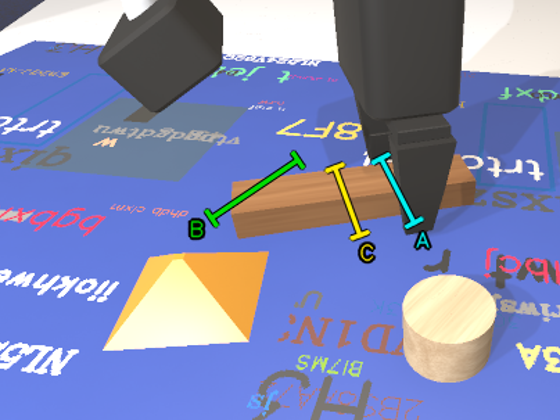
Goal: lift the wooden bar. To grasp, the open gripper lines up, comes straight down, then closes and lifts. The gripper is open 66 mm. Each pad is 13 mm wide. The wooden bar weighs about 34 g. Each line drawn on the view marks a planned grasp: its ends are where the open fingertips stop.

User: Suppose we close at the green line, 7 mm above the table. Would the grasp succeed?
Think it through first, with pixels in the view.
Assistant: Open fingertips: (211, 218) and (297, 160)
Way in: clear.
The fingers overlap it by 8 mm from their tips.
They meet a corner or a slope.
That's too steep for friction to hold.
Answer: No
